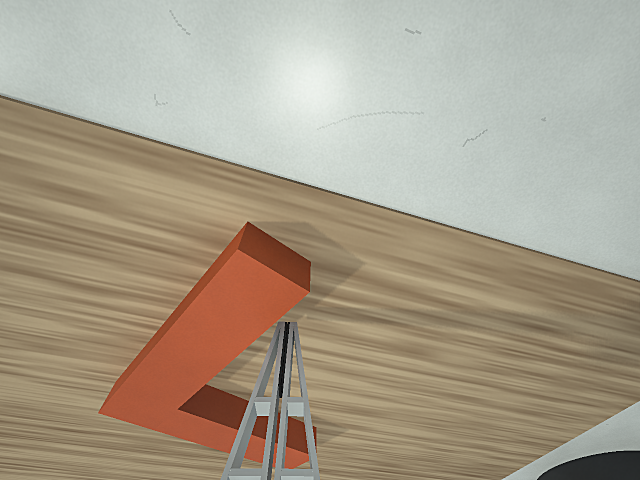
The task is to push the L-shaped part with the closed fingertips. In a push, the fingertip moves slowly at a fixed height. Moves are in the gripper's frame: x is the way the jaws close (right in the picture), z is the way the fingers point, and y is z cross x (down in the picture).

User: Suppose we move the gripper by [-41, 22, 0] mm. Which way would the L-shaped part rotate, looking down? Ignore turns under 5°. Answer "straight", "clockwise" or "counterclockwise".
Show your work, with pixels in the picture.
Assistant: The push goes from [287, 328] to [194, 361].
In the picture, it goes mostly left.
The center of mass is at [215, 385].
The push's line passes above the center of mass.
Pushing left, above the center of mass, turns it counterclockwise.
Answer: counterclockwise
